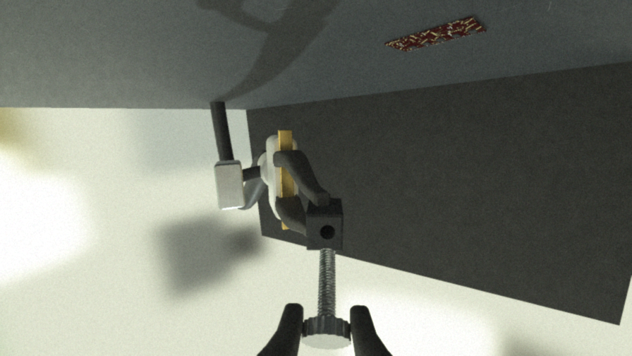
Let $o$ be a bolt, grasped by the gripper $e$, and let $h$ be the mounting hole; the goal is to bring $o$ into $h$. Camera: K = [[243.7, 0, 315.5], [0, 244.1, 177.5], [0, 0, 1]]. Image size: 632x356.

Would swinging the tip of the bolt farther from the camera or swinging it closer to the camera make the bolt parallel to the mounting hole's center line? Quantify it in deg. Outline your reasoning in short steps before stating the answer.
Tip at (327, 251)
30 mm back along its center line: (326, 317)
If it were straight, that would be at (327, 294)
The difference has a component of 30.0 px farther from the camera
At about 2.16 px/mm, that's 30.0 / 2.16 = 13.9 mm
Its rear end leans asin(13.9 / 30) = 28° that way, so its tip points closer to the camera
So: Farther, 28°
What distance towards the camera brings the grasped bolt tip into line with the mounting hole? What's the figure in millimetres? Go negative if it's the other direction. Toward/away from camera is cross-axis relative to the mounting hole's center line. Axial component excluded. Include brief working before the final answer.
Tip at (327, 251), mounting hole at (327, 232)
Gap along the axis ≈ 12.2 mm
Pushed straight in, it lands at (327, 239)
Its miss has a component of 7.7 px farther from the camera
Scale that way ≈ 1.69 px/mm
Offset = 7.7 / 1.69 = 4.6 mm
So: 4.6
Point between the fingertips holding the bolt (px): (326, 314)
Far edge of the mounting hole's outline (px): (327, 239)
